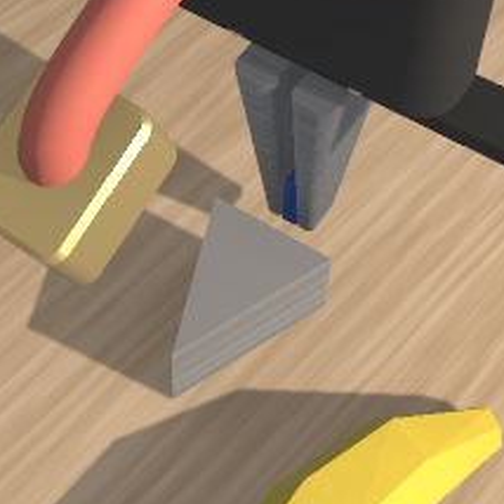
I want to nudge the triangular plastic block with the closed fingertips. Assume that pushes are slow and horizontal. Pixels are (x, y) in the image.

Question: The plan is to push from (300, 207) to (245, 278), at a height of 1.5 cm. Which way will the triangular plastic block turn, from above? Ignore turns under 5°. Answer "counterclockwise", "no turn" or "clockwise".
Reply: no turn
